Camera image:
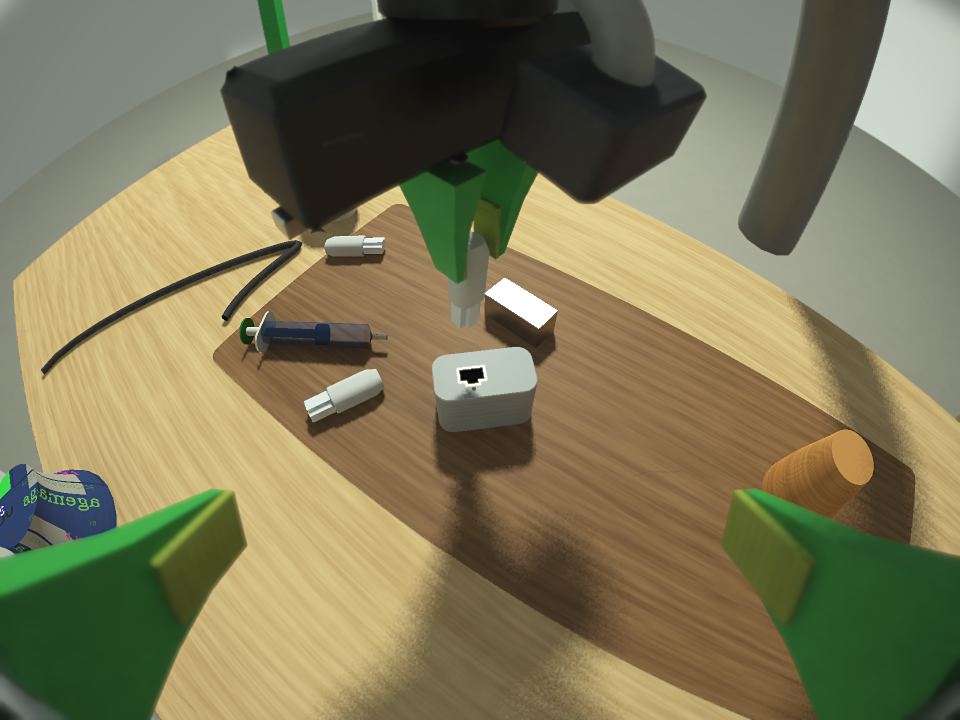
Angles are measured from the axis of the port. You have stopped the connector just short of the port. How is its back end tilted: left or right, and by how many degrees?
Right, 4°

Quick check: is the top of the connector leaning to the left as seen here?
No.

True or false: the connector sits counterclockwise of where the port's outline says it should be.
True.

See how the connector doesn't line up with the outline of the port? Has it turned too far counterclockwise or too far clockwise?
counterclockwise

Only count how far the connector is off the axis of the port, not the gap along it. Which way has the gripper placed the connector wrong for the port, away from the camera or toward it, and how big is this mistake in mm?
Away from the camera, 10.2 mm.

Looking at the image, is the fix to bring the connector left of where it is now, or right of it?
The fix is to bring it right.
